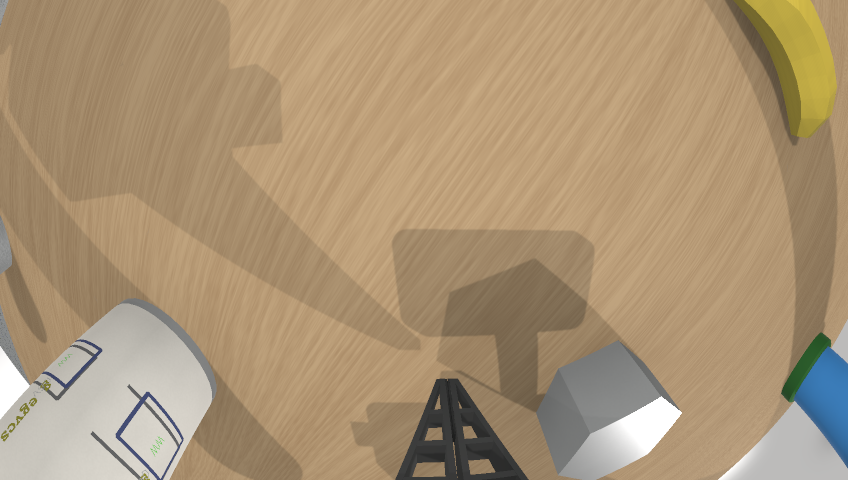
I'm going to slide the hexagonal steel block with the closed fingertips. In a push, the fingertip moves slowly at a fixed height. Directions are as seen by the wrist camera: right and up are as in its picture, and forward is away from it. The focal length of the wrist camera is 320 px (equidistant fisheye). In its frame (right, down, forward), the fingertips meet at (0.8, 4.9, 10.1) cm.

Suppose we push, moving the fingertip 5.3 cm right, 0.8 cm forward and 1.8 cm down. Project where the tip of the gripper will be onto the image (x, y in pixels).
(572, 402)

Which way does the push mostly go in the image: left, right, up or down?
right

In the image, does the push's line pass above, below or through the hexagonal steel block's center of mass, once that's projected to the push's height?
Through it

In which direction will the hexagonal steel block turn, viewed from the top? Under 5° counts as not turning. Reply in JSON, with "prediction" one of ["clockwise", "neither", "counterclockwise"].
{"prediction": "neither"}

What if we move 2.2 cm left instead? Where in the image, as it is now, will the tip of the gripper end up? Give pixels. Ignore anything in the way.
(382, 382)
